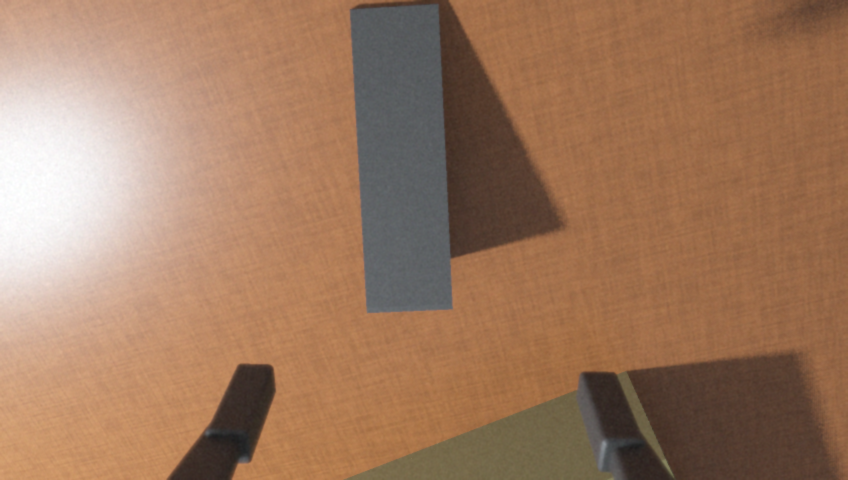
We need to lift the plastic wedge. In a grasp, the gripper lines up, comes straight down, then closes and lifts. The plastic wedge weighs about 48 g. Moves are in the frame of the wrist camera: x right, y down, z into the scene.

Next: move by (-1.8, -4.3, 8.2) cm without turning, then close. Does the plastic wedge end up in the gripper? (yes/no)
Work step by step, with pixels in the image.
Open fingertips: (278, 193) and (464, 197)
Their height above the table: 2.2 cm
Way in: clear.
The fingers overlap it by 0.4 cm from their tips.
Width at the pads: 2.8 cm
Once gripped, the pads press on it head-on.
Weight: about 48 g
Center of mass: (405, 191), 0.2 cm horizontally from the middle of where it's gripped
The pads can hold that.
Answer: yes

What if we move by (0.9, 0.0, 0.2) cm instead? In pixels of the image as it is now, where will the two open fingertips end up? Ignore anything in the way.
(322, 376) and (619, 382)

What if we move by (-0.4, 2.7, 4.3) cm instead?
(298, 443) and (525, 448)
